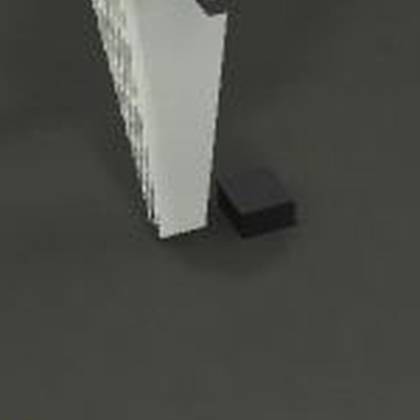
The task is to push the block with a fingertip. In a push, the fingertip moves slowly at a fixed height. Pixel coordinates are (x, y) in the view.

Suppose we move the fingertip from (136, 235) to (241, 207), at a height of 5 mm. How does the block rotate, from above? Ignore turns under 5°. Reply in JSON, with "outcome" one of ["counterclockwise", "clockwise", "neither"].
{"outcome": "neither"}
